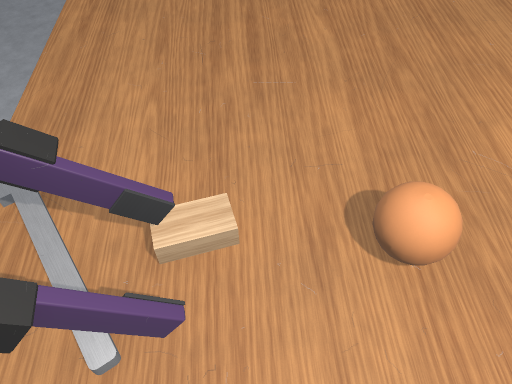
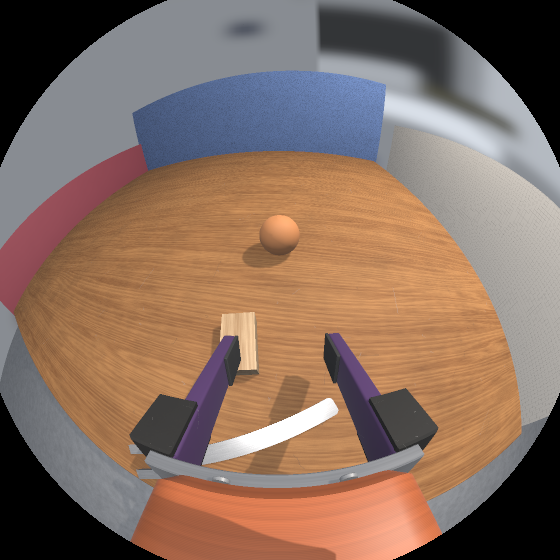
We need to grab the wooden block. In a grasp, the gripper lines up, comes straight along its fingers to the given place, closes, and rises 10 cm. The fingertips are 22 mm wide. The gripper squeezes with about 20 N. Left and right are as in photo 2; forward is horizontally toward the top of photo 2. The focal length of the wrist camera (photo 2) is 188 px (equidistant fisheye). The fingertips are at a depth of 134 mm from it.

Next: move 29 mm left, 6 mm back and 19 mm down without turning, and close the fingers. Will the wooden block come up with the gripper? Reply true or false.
true

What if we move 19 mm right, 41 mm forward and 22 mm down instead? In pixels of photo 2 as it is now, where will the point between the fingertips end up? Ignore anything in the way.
(302, 315)

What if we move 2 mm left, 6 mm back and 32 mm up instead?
(277, 338)

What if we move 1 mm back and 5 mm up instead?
(281, 346)

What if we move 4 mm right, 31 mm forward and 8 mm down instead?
(286, 317)

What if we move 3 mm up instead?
(281, 346)
